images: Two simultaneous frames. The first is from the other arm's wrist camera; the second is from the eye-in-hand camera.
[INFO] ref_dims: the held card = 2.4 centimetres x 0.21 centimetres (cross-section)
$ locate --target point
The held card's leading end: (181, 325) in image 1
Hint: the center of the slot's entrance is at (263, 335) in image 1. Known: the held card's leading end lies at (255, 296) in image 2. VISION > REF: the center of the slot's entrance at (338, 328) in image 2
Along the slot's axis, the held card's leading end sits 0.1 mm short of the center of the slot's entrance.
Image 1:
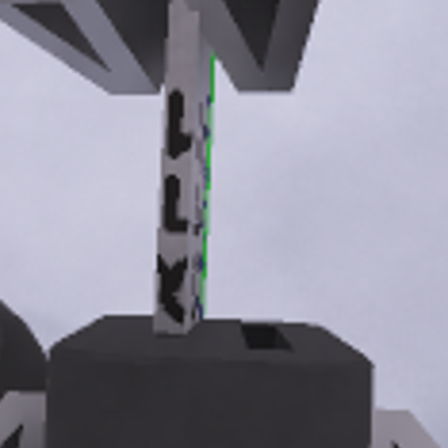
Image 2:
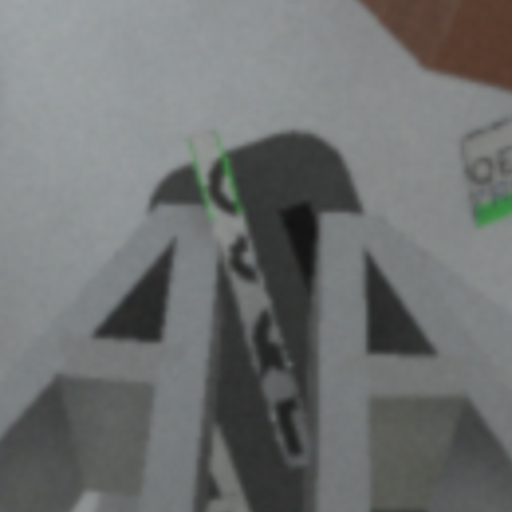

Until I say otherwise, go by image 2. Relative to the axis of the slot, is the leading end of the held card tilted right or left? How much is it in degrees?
0 degrees
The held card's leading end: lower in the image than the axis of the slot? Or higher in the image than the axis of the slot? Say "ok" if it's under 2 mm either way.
Higher
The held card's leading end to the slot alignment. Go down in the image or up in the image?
Down
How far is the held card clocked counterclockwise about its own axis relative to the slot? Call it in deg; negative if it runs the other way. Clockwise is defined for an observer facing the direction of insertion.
-3
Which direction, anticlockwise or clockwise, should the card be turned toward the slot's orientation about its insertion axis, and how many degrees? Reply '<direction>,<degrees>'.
anticlockwise,3
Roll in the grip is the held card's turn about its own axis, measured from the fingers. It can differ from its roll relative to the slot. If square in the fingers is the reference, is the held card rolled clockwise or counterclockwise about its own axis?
Counterclockwise
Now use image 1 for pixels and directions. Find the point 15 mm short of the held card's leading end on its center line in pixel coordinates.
(190, 138)
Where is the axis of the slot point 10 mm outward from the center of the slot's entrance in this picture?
(269, 203)
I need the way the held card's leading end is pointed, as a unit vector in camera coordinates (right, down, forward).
[-0.04, 0.97, -0.22]
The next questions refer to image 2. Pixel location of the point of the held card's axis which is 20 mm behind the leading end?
(253, 298)
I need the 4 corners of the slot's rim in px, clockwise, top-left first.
(278, 210), (308, 200), (399, 443), (368, 454)
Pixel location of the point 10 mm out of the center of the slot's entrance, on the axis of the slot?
(346, 332)
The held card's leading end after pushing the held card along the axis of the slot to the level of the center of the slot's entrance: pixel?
(255, 296)
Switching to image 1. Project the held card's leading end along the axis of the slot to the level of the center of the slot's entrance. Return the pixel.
(181, 327)
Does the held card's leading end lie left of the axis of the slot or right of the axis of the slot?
Left
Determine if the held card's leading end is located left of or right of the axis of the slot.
Left
